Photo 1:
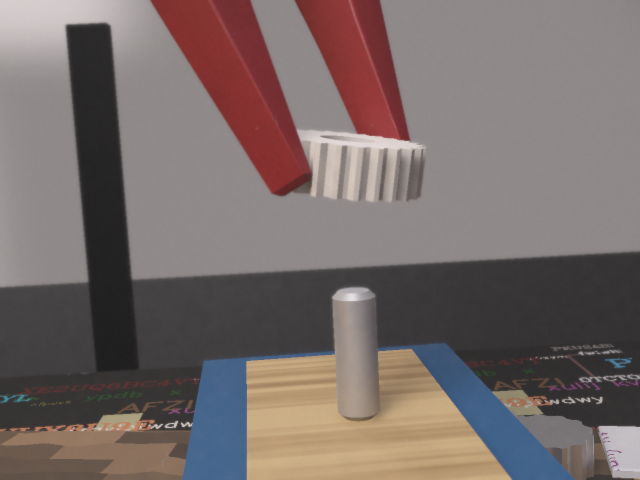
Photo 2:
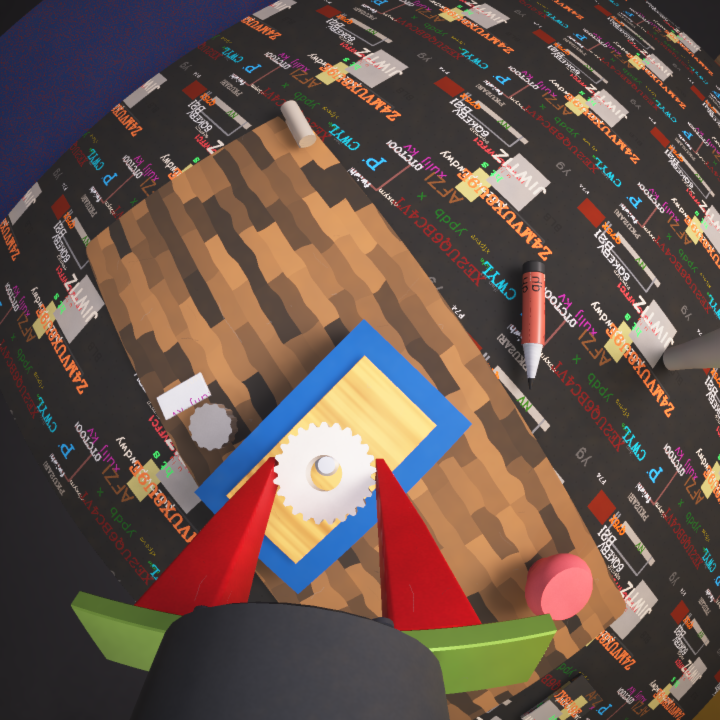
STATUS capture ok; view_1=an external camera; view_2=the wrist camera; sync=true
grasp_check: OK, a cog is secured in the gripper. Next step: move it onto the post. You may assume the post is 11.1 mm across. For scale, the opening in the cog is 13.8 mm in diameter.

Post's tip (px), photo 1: (353, 290)
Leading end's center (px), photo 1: (342, 187)
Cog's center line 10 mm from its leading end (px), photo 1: (346, 147)
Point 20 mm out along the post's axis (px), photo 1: (350, 212)
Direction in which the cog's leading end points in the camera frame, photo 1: [-0.09, 0.97, 0.21]
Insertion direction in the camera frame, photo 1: [0.05, 0.99, 0.14]
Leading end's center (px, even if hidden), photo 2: (327, 473)
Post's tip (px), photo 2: (326, 465)
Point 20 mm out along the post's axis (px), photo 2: (322, 471)
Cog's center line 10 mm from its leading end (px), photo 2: (324, 473)
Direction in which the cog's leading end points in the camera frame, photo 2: [0.04, 0.28, 0.96]
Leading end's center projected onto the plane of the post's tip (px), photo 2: (332, 464)
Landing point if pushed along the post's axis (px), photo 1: (347, 292)
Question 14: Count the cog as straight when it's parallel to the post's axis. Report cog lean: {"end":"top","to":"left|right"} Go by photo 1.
{"end":"top","to":"right"}
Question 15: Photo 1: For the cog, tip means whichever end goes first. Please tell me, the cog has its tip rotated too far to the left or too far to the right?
Too far to the left.
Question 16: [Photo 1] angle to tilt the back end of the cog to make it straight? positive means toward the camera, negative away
-4°
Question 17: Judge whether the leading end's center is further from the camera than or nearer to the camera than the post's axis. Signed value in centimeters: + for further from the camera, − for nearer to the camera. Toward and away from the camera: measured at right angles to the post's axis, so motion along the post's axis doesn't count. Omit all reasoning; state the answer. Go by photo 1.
-0.22
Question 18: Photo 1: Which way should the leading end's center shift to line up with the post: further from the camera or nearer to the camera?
Further
